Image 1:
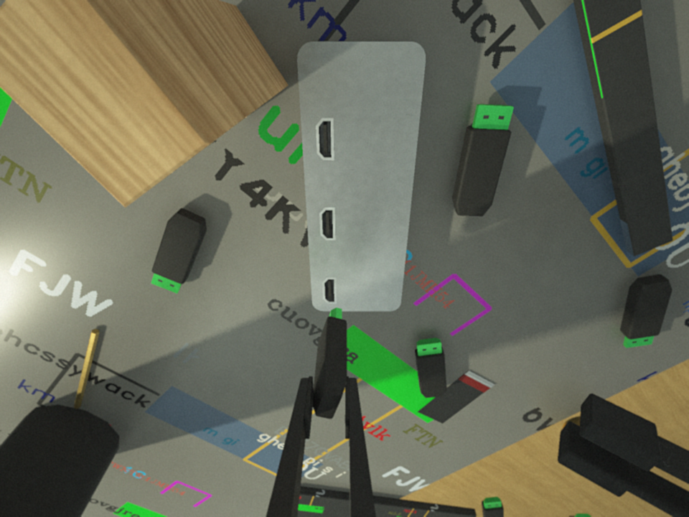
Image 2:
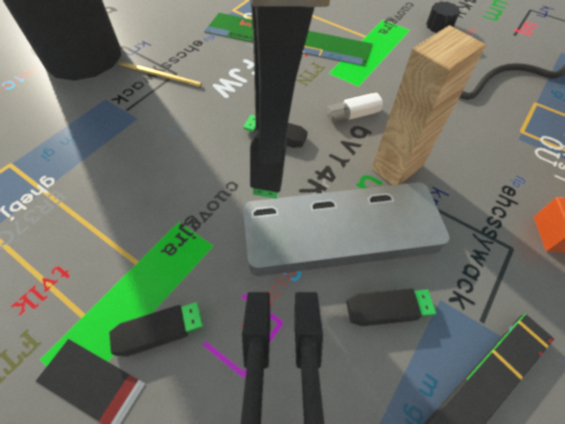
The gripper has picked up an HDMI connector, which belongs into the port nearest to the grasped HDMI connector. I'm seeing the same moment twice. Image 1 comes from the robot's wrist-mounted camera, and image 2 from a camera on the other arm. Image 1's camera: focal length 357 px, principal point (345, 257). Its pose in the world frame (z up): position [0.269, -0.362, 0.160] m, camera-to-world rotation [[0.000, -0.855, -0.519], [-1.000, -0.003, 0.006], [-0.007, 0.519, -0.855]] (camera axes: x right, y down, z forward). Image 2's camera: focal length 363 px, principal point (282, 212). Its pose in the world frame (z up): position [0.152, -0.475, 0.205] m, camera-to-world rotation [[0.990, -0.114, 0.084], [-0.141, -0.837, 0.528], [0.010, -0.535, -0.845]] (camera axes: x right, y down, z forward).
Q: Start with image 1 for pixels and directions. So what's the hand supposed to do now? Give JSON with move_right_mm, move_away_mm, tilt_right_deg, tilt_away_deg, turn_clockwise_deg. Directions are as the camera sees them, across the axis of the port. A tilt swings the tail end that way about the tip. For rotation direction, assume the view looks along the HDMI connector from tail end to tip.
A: {"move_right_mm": -2.5, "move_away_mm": 1.1, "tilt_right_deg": 0, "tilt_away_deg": 4, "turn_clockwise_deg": -18}
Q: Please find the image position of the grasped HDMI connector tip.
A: (332, 319)
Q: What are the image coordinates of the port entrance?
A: (329, 290)
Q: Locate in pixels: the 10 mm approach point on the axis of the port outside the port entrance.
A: (328, 303)
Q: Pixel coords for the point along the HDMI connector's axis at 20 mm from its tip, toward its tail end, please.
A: (331, 349)
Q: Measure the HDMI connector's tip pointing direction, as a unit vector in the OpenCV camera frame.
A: [0.00, -0.46, 0.89]
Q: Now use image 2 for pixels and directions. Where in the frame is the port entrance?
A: (264, 211)
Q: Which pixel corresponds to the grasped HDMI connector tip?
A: (265, 194)
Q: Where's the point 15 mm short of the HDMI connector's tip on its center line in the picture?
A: (266, 177)
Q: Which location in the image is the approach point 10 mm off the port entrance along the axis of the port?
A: (264, 202)
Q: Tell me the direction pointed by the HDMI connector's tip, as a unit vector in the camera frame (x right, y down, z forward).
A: [-0.08, 0.54, 0.84]
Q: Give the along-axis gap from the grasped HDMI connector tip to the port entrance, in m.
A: 0.0229
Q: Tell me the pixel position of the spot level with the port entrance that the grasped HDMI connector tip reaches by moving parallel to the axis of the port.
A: (266, 215)
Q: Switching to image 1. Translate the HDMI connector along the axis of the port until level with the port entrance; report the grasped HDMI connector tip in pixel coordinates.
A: (334, 289)
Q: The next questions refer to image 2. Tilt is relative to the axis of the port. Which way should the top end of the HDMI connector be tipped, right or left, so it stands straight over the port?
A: It should be tipped left.
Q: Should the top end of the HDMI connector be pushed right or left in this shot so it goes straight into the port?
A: Left.
